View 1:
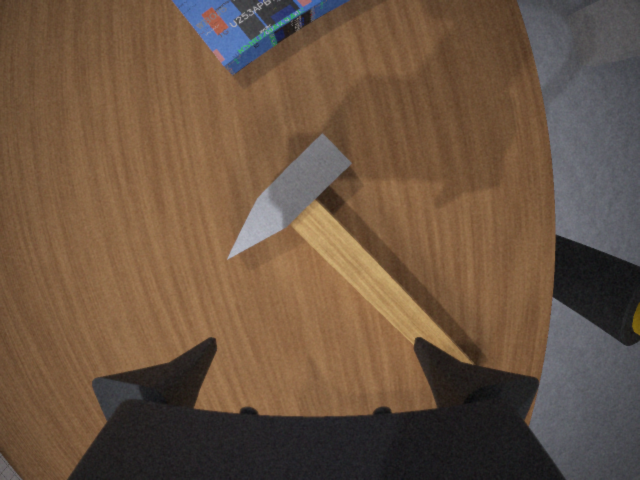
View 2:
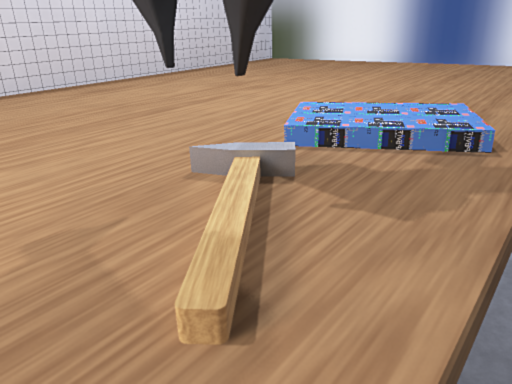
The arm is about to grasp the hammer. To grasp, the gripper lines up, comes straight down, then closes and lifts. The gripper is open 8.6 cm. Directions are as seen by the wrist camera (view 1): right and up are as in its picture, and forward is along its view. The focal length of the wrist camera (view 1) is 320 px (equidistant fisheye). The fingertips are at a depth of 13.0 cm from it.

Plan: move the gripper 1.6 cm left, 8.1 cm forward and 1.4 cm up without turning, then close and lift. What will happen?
A finger hits the hammer on the way in.

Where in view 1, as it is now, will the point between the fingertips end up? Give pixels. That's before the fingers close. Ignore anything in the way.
(292, 287)

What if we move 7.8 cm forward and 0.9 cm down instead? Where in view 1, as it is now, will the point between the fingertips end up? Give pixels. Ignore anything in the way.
(317, 321)

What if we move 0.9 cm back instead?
(315, 353)

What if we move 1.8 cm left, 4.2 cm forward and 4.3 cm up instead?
(282, 243)

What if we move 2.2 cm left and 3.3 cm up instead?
(261, 269)
